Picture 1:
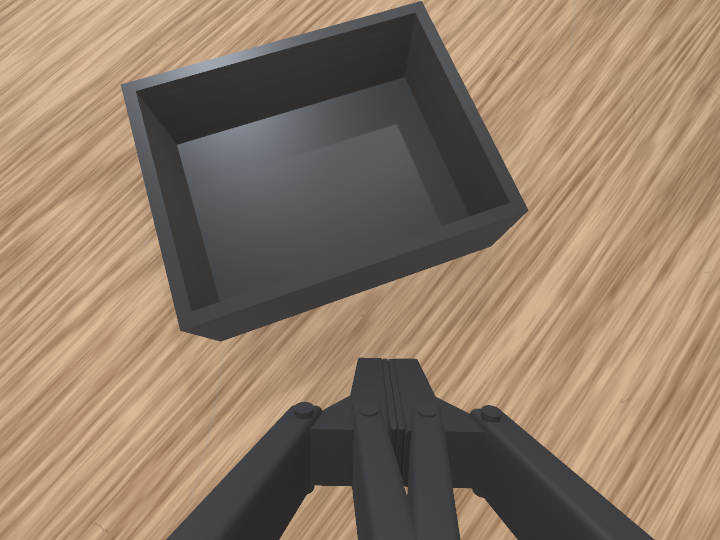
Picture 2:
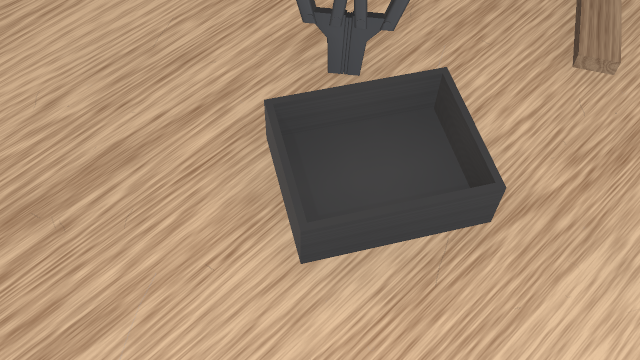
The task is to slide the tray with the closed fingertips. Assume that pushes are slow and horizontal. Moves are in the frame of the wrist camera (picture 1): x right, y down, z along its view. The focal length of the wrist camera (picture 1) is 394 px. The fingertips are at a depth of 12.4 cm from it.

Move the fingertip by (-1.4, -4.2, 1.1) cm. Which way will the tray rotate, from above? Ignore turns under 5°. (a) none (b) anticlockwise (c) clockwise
a
